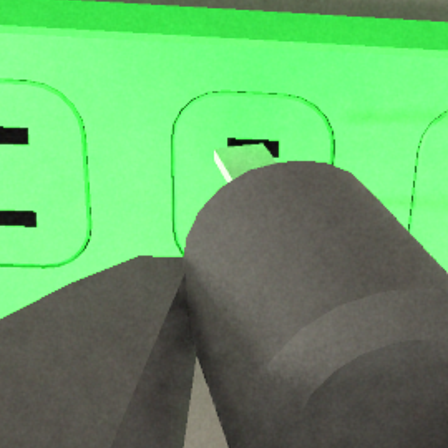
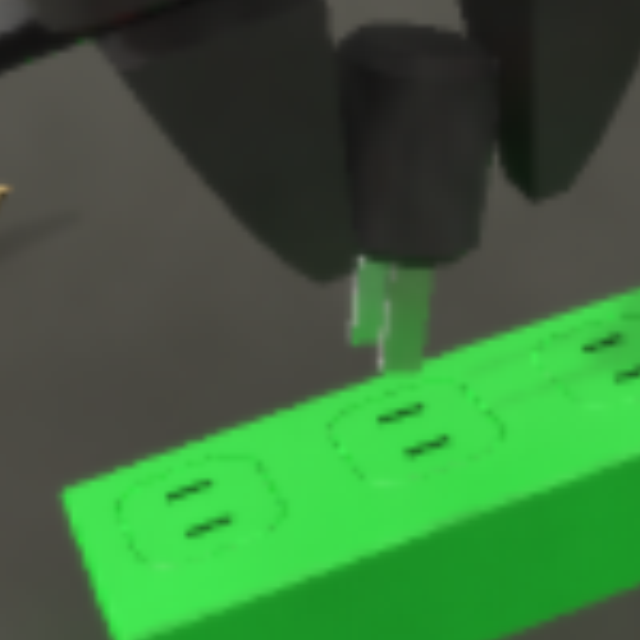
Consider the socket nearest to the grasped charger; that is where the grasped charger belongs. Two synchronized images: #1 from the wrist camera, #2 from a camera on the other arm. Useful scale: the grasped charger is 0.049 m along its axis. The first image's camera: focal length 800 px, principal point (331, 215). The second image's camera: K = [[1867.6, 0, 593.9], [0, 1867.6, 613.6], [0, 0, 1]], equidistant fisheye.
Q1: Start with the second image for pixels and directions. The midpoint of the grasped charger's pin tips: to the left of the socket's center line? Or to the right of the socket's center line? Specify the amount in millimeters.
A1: left, 2.0 mm
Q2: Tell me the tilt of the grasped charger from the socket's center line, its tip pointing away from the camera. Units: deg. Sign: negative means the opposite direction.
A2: -3
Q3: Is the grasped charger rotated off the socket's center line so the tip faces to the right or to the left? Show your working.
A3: Tip at (383, 357)
30 mm back along its center line: (405, 168)
If it were straight, that would be at (342, 176)
The difference has a component of 64.0 px to the right
At about 6.93 px/mm, that's 64.0 / 6.93 = 9.2 mm
Its tail end leans asin(9.2 / 30) = 18° that way, so its tip points to the left
Answer: left
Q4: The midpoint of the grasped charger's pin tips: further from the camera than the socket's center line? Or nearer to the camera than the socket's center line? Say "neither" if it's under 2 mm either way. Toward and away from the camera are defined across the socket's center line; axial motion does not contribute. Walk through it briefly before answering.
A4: The second image: tip at (383, 357), socket at (414, 430)
The first image: tip at (238, 196), socket at (252, 189)
Let g be the gap along the axis, d the offset away from the second image's camera, and s the offset to the right in the second image
s ≈ -2.0 mm
In the second image it looks 11.7 mm out along the axis: 0.88 g + 0.47 d = 11.7
In the first image it looks 1.1 mm out along the axis: 0.39 g - 0.91 d + 0.12 s = 1.1
Solving: g = 11.5 mm, d = 3.4 mm
Answer: further
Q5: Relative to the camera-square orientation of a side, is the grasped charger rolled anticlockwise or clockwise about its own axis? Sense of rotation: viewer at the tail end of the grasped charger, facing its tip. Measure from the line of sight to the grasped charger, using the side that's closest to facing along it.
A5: anticlockwise
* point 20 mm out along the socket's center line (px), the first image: (243, 251)
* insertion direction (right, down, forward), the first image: [-0.04, -0.41, 0.91]
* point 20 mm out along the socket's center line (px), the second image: (387, 313)
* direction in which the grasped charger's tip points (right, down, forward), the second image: [-0.15, 0.87, 0.48]
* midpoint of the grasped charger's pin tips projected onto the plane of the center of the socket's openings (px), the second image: (398, 423)
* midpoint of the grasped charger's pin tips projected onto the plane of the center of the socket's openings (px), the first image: (244, 164)
